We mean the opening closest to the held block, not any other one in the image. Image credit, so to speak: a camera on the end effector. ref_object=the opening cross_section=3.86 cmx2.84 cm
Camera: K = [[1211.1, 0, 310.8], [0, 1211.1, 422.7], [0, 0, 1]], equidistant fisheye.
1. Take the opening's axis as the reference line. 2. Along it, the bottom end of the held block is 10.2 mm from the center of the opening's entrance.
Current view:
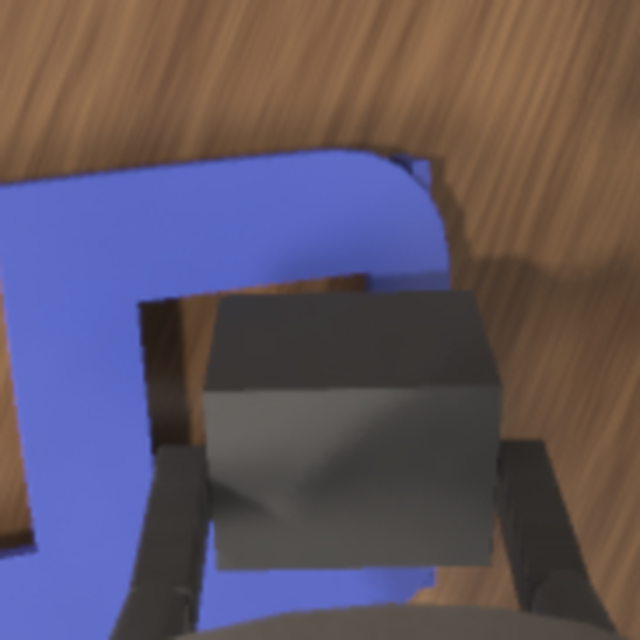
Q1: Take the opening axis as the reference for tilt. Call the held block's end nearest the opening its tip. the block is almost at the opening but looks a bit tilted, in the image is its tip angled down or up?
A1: its tip is angled up.
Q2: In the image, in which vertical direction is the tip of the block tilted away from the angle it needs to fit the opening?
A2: Up
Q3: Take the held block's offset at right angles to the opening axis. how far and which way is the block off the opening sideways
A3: 10.4 mm right
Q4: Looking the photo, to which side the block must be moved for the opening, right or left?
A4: Left
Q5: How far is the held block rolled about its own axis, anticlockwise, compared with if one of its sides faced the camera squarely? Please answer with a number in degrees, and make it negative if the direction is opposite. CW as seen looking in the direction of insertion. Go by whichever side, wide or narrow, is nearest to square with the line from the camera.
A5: -3
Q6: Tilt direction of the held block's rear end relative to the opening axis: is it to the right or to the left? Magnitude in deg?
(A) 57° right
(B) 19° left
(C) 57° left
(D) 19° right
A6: B
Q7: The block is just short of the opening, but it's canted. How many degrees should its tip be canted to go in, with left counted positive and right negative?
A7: +19°
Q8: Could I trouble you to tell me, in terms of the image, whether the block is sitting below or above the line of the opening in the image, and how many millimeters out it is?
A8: Above, 1.4 mm
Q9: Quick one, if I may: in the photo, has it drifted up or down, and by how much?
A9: Up, 1.4 mm
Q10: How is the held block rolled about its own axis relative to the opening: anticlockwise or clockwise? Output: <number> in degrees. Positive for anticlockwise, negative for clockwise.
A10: 0
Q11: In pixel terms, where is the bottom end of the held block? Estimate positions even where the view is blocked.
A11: [346, 374]
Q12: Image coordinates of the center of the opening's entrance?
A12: [262, 372]
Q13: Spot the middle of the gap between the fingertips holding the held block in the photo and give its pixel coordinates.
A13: [352, 465]
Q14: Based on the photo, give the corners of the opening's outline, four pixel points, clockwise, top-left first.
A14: [136, 302], [371, 271], [377, 435], [153, 474]
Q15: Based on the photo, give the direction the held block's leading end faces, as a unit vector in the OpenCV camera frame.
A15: [0.00, -0.48, 0.88]
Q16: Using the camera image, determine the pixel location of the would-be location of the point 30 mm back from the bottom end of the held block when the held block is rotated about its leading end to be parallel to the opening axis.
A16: [428, 436]
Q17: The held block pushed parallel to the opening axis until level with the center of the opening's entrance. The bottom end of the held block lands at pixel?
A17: [324, 357]
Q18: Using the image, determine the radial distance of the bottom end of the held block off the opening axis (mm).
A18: 10.5 mm
